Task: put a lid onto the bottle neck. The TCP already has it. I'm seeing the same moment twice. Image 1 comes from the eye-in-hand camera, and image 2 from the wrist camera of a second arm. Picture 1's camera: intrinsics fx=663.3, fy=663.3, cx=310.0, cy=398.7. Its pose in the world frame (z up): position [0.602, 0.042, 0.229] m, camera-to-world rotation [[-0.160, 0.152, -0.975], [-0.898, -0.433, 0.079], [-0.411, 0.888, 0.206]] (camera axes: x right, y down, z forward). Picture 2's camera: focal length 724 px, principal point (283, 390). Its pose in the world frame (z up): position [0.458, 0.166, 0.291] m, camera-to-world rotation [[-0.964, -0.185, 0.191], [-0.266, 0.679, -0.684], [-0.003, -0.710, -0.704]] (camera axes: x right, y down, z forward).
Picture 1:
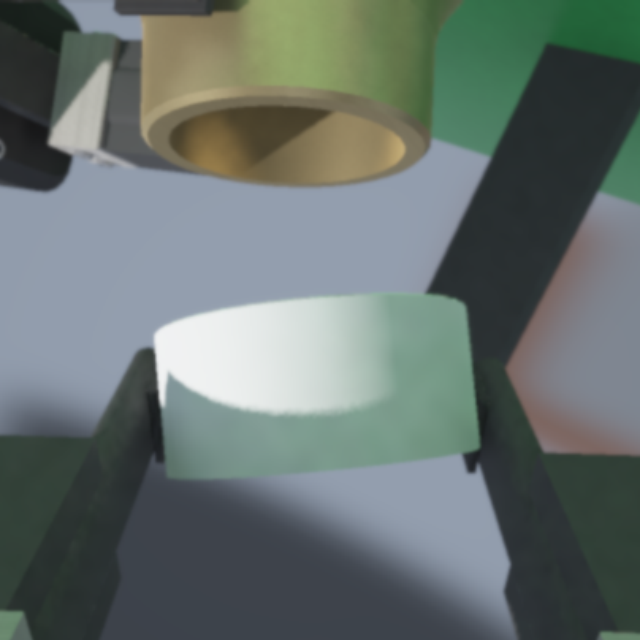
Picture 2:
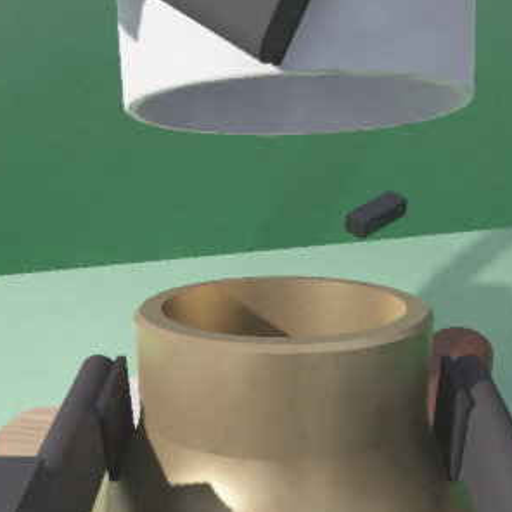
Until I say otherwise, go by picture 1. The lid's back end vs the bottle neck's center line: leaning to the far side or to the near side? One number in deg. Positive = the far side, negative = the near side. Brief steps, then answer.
If it were straight, the lid would be seen about 87° from end-on
It's seen about 82° from end-on
Its back end leans 87 - 82 = 5° to the near side, so its leading end points to the far side
Answer: -5
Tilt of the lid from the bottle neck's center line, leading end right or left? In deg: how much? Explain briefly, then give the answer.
Leading end at (310, 325)
20 mm back along its center line: (320, 438)
If it were straight, that would be at (306, 438)
The difference has a component of 13.8 px right
At about 5.64 px/mm, that's 13.8 / 5.64 = 2.4 mm
Its back end leans asin(2.4 / 20) = 7° that way, so its leading end points left
Answer: 7° left
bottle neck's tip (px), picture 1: (287, 151)
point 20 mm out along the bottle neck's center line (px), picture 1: (283, 266)
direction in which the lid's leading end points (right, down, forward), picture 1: [-0.09, -0.99, 0.04]
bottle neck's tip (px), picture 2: (283, 303)
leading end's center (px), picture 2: (298, 110)
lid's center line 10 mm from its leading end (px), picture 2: (296, 42)
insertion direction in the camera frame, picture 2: [0.00, 0.94, 0.35]
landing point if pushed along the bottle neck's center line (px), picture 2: (297, 297)
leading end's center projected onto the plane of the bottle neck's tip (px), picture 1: (315, 152)
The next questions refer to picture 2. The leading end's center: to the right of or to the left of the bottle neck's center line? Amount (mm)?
2.3 mm right
